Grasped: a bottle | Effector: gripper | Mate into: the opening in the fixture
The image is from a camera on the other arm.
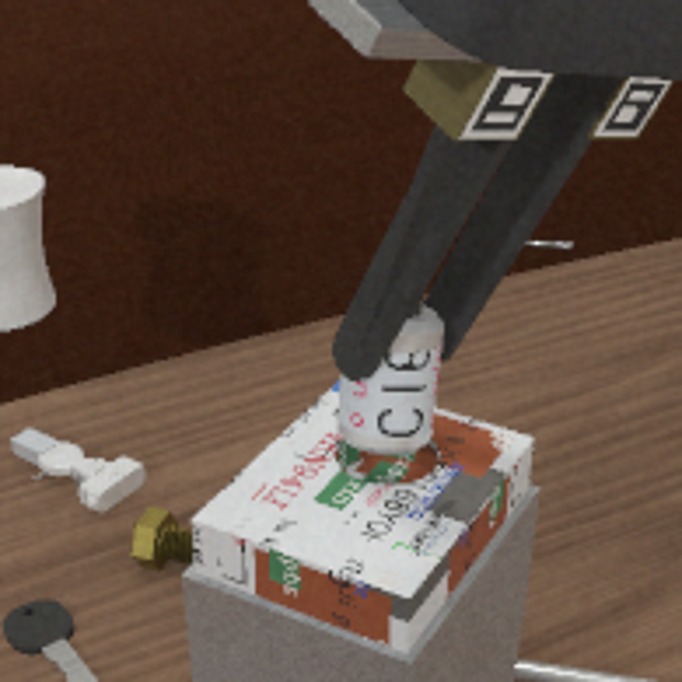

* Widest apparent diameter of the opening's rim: 106 px
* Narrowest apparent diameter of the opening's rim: 60 px
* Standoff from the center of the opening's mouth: 4.8 mm
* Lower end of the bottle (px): (382, 440)
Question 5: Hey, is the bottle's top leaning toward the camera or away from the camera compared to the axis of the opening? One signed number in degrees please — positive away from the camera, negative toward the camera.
12
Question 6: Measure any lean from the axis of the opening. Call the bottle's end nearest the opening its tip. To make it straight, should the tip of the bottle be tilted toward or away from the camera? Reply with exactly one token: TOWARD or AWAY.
AWAY
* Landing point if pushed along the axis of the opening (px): (382, 457)
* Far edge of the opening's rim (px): (388, 424)
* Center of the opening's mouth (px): (387, 453)
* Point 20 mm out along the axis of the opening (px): (389, 379)
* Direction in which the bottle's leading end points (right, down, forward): [-0.08, 0.88, 0.46]
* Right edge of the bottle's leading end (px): (420, 443)
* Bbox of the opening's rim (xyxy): [334, 424, 440, 484]
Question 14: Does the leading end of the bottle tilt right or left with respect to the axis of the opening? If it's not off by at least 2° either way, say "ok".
Left
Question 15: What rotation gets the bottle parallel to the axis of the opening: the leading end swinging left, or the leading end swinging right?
Right
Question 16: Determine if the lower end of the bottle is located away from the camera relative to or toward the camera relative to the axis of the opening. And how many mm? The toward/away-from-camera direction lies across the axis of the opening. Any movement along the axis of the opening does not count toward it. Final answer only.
Toward, 1.6 mm
